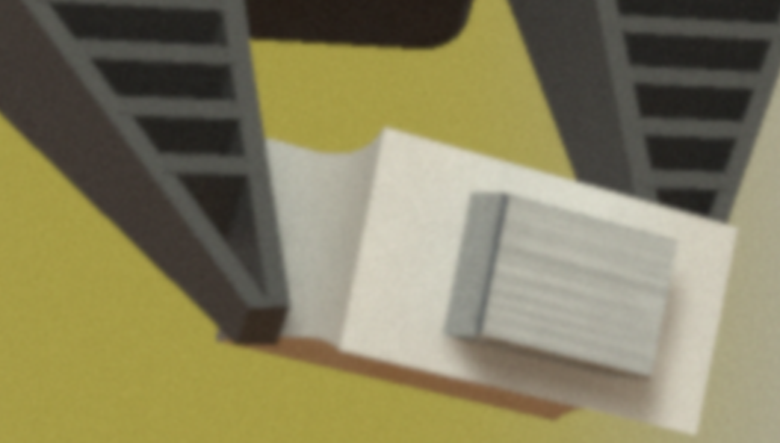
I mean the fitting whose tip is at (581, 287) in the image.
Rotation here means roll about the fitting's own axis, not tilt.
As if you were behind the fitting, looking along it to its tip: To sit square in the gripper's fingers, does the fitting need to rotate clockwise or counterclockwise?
clockwise
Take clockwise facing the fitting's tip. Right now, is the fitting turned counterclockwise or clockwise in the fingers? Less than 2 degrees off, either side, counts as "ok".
clockwise
